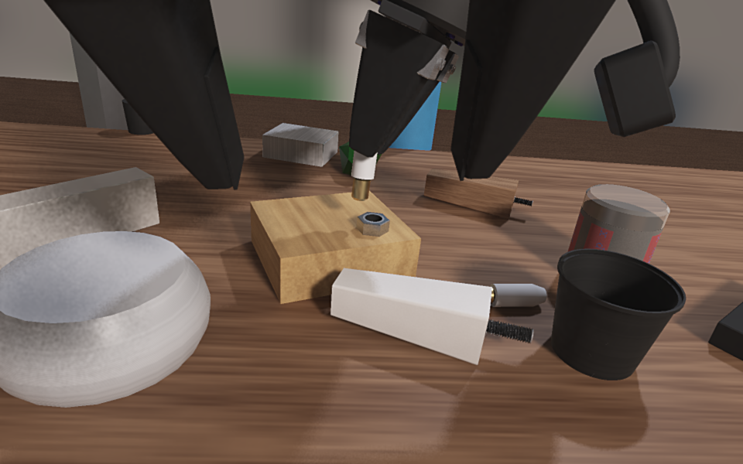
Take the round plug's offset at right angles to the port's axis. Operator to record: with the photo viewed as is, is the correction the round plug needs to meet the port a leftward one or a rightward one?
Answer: Rightward
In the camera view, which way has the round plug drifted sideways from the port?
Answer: To the left
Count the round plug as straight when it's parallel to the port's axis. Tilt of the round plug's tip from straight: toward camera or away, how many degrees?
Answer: Toward, 10°
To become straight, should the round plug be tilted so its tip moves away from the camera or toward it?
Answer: It should be tilted so its tip moves away from the camera.
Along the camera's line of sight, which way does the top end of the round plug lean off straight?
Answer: Away from the camera
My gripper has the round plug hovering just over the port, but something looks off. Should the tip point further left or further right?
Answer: Further right.
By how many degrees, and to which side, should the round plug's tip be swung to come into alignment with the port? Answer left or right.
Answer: 3 degrees, right
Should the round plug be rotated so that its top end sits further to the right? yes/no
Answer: no
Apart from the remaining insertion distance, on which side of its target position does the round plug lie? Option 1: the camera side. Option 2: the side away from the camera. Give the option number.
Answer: 2
